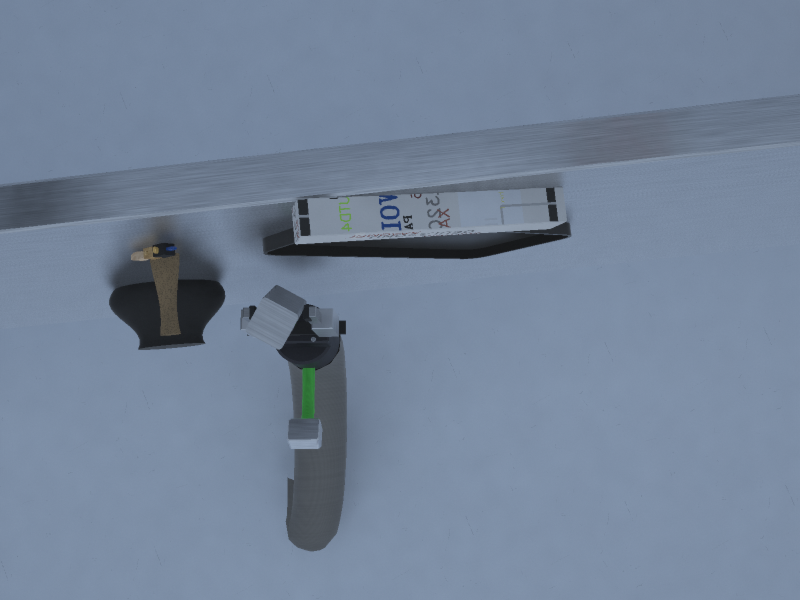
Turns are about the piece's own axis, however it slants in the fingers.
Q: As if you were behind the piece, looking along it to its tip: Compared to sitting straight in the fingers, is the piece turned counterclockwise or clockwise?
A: counterclockwise
